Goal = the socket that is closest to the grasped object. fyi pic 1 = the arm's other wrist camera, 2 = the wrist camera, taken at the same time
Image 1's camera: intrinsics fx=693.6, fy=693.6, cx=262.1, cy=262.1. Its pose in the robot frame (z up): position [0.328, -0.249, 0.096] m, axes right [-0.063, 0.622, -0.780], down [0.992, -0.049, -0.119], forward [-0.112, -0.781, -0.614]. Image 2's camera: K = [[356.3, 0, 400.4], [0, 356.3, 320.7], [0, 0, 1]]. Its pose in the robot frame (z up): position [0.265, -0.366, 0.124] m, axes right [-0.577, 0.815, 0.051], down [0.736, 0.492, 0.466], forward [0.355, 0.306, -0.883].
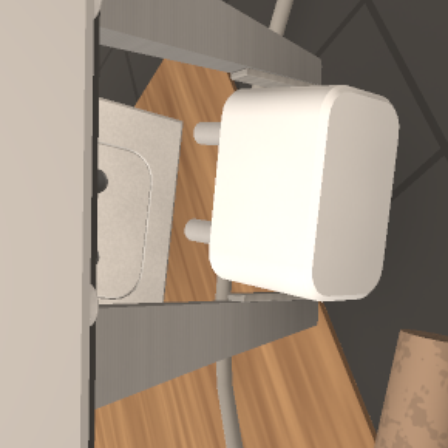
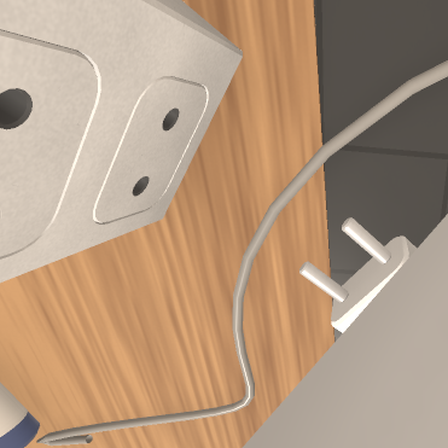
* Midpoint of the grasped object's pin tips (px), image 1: [195, 181]
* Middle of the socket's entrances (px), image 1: [92, 218]
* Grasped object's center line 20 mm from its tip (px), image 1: [268, 188]
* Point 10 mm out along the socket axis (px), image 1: [110, 216]
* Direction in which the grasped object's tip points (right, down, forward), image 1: [-0.71, -0.14, 0.69]
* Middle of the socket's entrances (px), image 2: [155, 154]
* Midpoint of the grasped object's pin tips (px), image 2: [323, 245]
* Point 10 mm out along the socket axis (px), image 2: [194, 180]
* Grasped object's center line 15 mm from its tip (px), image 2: [362, 276]
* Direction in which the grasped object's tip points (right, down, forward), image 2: [-0.68, -0.54, -0.49]
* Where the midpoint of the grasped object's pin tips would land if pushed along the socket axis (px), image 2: [166, 134]
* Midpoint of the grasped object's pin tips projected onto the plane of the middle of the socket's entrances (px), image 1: [97, 197]
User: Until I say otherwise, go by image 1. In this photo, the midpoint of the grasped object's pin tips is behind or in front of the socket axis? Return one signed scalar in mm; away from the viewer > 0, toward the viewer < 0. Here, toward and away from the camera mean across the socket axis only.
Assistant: 2
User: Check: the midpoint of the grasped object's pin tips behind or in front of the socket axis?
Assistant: Behind
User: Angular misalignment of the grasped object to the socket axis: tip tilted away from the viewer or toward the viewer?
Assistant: Toward
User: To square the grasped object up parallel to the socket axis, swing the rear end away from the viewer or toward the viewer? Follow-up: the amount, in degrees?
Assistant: Toward, 6°
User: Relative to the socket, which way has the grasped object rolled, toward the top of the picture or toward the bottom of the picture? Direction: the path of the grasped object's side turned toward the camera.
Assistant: Down
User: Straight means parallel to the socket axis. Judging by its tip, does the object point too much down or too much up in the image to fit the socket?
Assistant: up
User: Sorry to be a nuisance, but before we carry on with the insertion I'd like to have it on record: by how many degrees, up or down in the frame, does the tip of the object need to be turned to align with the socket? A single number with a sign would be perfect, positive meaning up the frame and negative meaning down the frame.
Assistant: -9°
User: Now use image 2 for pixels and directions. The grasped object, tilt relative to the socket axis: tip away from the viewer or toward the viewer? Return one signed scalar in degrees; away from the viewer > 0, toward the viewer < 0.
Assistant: -11
